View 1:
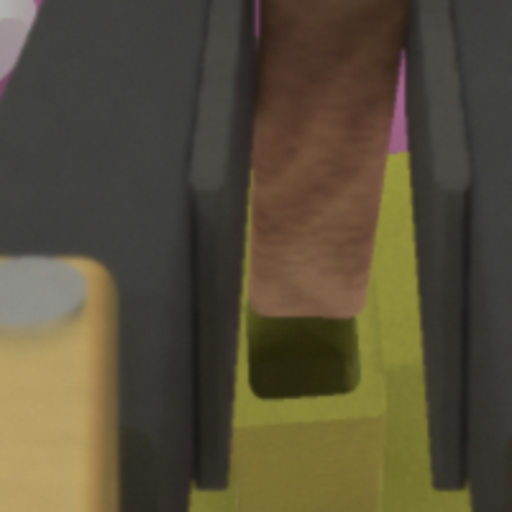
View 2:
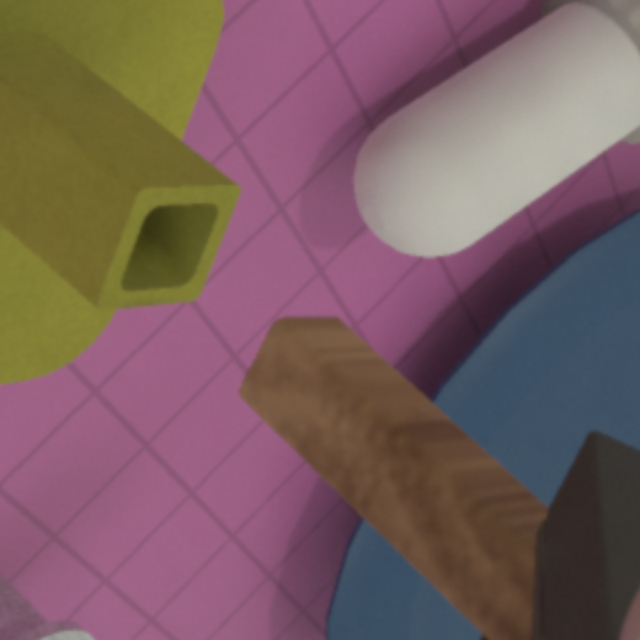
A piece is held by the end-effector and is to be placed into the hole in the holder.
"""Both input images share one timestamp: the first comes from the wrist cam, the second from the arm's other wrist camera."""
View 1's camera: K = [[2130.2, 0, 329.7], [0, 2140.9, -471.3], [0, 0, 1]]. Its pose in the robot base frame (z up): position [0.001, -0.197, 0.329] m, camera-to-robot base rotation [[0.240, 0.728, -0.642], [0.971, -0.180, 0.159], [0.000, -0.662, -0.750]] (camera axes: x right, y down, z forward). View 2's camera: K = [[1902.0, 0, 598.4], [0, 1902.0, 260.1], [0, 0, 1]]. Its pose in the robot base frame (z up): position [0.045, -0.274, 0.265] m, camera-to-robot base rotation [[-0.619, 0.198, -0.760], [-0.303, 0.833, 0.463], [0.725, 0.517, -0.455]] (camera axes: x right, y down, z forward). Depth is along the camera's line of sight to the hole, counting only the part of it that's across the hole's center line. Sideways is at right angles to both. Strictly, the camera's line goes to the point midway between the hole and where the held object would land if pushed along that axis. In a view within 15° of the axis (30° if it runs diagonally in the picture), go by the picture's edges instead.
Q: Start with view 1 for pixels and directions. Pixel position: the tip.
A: (307, 259)
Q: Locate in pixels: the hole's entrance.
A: (302, 340)
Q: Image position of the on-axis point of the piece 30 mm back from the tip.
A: (323, 79)
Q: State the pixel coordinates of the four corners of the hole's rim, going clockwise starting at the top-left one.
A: (244, 290), (353, 281), (362, 393), (249, 402)
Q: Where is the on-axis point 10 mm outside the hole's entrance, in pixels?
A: (301, 291)
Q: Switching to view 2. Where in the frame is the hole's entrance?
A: (170, 247)
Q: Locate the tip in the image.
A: (287, 355)
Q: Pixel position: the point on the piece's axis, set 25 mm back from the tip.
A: (480, 536)
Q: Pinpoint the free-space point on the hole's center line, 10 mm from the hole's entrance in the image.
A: (241, 305)
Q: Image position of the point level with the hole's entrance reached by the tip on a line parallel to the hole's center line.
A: (163, 252)
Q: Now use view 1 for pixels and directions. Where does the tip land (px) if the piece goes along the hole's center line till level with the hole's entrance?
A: (309, 347)
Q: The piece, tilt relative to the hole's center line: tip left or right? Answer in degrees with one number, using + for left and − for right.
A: 2
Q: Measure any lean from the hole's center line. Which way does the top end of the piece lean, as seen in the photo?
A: Right
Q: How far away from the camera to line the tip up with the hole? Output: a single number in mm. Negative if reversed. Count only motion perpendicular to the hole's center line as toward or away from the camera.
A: 0.5
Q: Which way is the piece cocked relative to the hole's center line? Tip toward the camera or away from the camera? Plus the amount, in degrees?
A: away, 2°
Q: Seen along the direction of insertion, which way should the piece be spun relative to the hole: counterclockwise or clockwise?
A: It should be spun counterclockwise.
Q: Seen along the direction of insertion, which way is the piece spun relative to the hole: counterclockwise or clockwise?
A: It's spun clockwise.
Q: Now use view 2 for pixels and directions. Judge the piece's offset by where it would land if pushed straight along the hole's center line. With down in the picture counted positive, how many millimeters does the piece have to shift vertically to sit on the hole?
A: -0.7 mm
